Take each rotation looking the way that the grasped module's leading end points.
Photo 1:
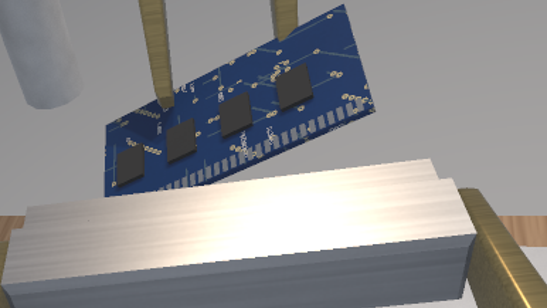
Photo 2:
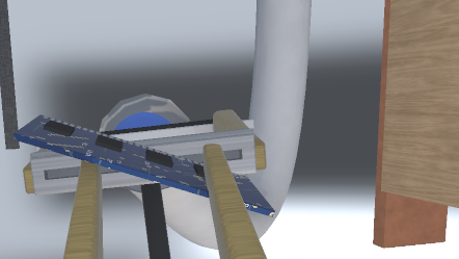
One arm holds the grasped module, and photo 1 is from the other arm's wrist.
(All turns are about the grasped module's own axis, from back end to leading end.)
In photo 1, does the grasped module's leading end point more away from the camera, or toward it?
toward

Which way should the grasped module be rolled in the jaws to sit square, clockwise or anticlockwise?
anticlockwise
